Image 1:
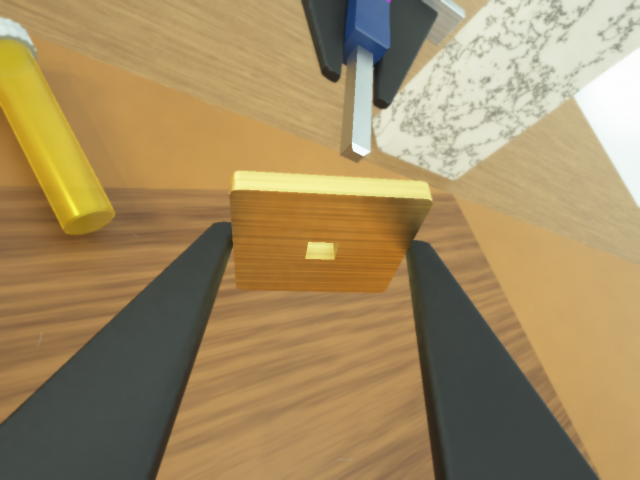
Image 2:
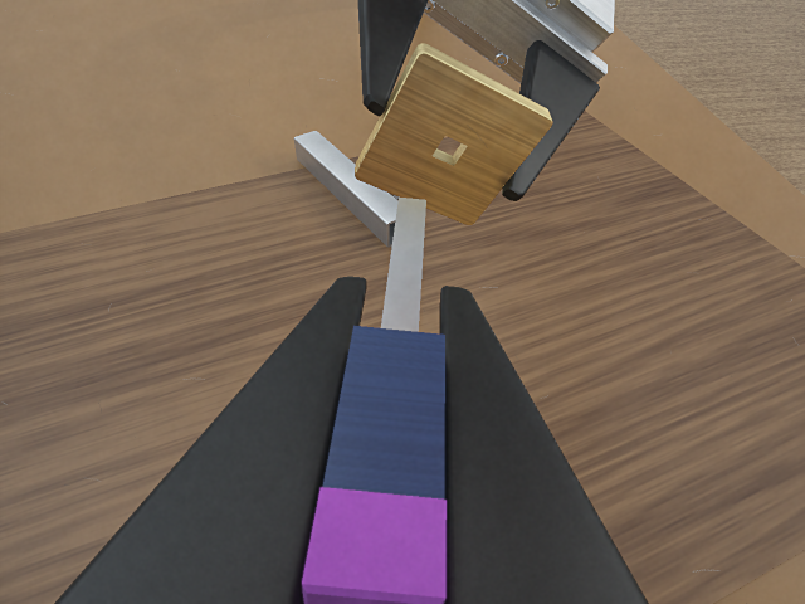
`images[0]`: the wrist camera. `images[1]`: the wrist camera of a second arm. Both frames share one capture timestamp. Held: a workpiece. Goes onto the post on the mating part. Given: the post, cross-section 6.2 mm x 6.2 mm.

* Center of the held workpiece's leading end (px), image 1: [320, 233]
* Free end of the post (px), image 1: [354, 156]
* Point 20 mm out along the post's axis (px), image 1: [351, 215]
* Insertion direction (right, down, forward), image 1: [0.08, -0.85, 0.52]
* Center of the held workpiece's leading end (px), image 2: [449, 151]
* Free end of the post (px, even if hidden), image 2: [411, 207]
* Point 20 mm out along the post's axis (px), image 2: [415, 166]
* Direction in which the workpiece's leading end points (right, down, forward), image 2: [0.01, 0.75, -0.66]
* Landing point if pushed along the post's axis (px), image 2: [449, 208]
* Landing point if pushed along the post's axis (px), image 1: [329, 142]
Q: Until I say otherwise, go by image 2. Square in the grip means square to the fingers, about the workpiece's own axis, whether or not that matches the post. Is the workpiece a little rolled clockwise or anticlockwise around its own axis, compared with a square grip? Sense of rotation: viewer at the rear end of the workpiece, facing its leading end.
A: Clockwise
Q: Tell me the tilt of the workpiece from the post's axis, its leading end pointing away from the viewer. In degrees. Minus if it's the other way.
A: 7
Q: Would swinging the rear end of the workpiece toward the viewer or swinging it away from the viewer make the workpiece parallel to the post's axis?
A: Away
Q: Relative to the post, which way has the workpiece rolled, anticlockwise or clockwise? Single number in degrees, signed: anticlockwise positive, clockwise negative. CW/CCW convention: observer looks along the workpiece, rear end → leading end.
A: 23
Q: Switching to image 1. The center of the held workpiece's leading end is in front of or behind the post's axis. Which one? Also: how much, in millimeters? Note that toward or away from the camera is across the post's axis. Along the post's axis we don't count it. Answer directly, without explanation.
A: In front, 5.0 mm
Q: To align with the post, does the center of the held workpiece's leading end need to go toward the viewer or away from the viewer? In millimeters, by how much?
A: Away, 5.0 mm
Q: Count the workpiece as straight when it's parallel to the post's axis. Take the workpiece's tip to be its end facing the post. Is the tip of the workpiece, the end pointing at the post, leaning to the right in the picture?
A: No
